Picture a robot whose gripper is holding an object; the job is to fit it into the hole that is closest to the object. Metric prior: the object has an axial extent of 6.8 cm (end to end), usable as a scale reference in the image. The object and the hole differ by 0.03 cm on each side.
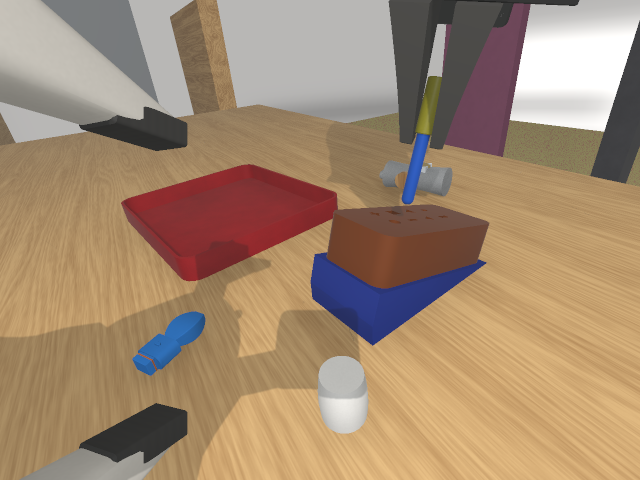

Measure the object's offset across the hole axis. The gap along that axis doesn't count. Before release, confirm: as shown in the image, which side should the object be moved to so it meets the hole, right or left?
Left
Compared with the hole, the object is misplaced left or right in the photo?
Right
